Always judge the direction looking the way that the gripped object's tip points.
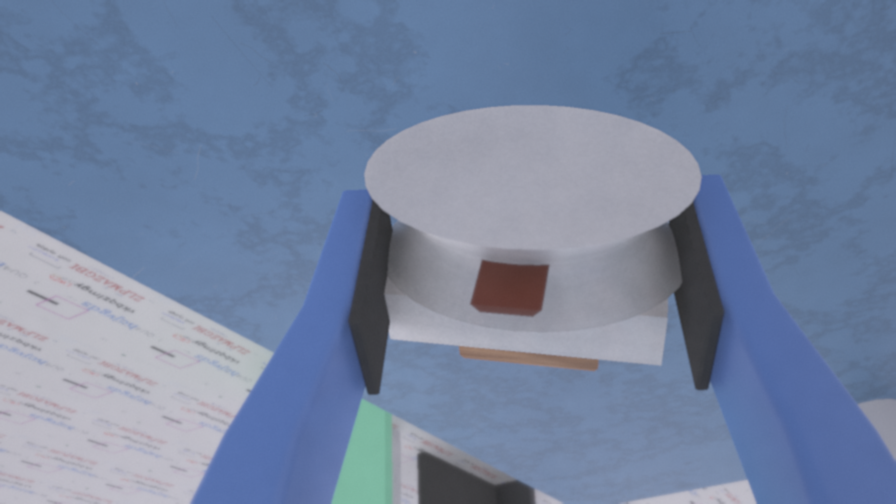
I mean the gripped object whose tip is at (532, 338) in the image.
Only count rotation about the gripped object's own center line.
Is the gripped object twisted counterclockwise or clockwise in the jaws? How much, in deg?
8.9° clockwise
